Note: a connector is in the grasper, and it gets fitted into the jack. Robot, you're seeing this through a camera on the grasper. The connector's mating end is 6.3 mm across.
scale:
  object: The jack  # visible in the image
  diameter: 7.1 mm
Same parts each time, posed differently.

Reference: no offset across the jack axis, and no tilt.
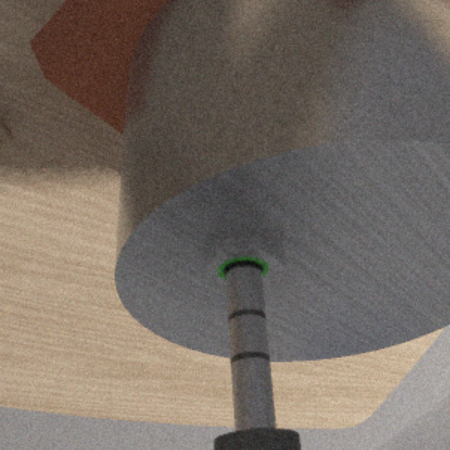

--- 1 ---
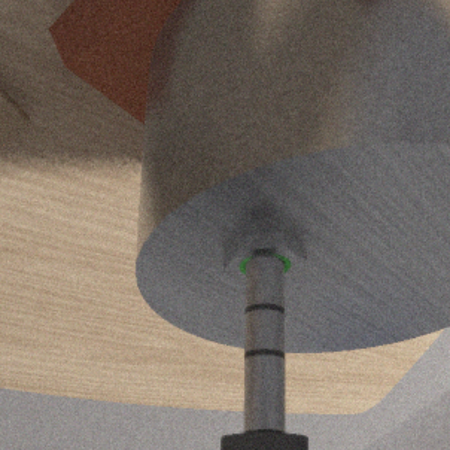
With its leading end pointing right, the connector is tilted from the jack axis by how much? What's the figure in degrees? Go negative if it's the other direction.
+3.5

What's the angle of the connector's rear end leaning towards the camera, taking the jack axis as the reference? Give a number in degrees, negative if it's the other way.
-4.3

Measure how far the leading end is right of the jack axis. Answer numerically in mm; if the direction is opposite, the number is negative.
0.0

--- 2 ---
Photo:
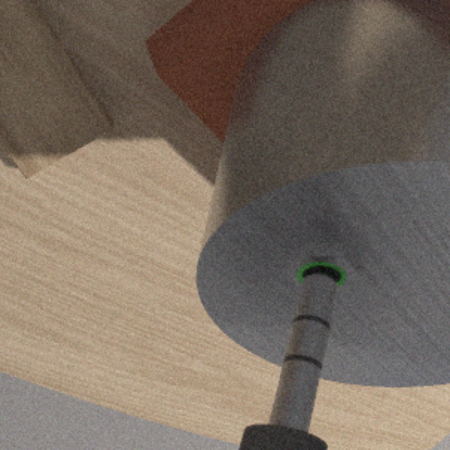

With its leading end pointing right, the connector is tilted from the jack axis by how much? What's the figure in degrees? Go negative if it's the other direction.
+6.4

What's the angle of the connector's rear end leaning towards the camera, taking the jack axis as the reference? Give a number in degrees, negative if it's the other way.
-0.1
